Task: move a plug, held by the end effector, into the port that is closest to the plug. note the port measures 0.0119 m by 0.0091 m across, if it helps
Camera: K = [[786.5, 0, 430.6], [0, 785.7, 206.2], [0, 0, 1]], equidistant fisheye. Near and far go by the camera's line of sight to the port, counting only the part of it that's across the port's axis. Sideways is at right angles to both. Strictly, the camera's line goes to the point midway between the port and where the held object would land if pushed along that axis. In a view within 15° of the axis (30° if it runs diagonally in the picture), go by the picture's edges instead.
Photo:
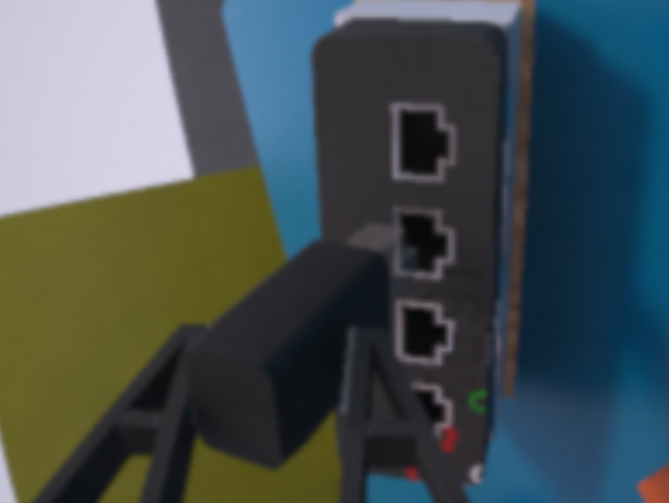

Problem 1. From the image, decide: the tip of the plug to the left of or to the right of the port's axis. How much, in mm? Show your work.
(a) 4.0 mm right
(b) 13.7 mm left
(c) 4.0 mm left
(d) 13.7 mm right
Tip at (388, 254), port at (418, 243)
Gap along the axis ≈ 5.5 mm
Pushed straight in, it lands at (395, 241)
Its miss has a component of 21.7 px to the left
Scale that way ≈ 5.49 px/mm
Offset = 21.7 / 5.49 = 4.0 mm
=> c
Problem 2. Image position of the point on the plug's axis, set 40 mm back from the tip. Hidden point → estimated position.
(269, 374)
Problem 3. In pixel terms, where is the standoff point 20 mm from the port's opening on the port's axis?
(393, 298)
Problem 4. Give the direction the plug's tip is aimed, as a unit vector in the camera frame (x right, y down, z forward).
[0.36, -0.36, 0.86]
